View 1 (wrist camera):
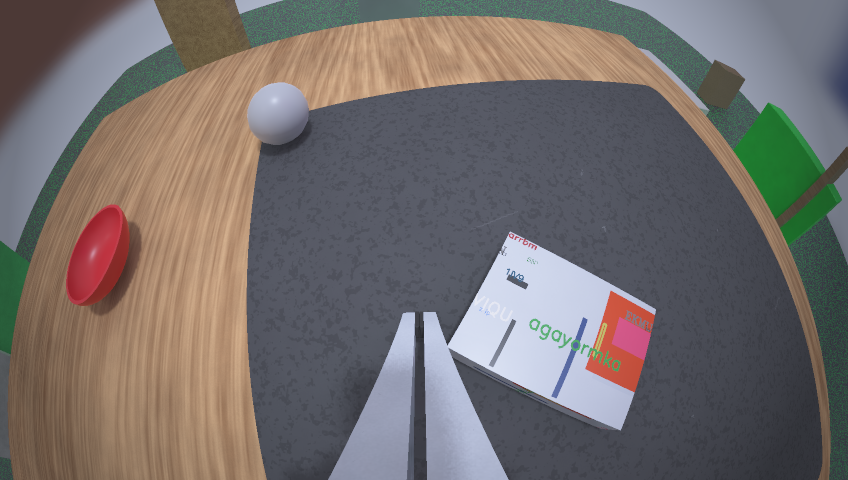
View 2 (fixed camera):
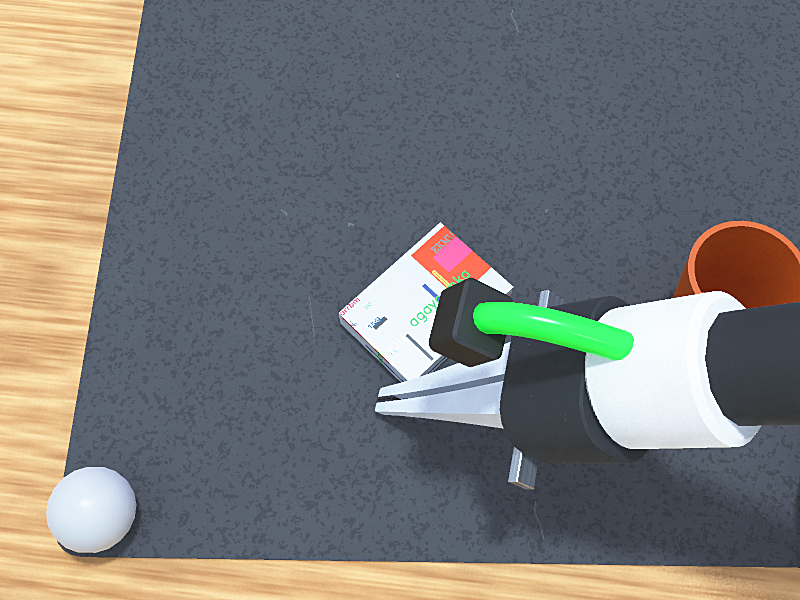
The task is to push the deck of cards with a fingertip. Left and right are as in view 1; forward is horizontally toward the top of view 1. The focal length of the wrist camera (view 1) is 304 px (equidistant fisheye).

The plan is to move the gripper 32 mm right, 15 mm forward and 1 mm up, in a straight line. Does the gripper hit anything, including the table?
Yes.

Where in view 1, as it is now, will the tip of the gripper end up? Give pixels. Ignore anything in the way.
[485, 285]

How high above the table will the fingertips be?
6 mm
